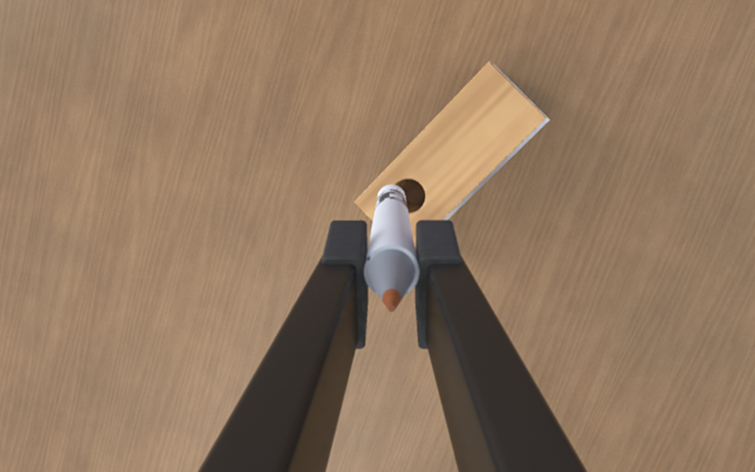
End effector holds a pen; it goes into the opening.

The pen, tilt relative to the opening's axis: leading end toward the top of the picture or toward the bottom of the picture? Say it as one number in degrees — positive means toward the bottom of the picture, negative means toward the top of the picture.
-1
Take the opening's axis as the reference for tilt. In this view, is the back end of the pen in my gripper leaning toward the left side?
No
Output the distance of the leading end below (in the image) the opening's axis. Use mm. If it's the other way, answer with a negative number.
0
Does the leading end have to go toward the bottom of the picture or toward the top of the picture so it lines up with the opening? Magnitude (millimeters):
0 mm
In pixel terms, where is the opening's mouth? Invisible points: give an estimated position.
[408, 196]
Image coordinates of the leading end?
[391, 198]
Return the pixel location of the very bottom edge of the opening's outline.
[408, 213]
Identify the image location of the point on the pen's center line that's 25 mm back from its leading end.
[391, 206]
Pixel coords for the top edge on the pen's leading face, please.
[391, 186]
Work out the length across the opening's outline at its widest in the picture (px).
34
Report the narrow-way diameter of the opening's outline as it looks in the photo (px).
34
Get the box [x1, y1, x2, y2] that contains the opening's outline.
[391, 179, 425, 213]
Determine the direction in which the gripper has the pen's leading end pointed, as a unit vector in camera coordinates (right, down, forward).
[0.02, -0.18, 0.98]
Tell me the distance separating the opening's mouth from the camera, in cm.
24.7 cm
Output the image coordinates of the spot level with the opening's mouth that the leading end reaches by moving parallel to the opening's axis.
[394, 196]
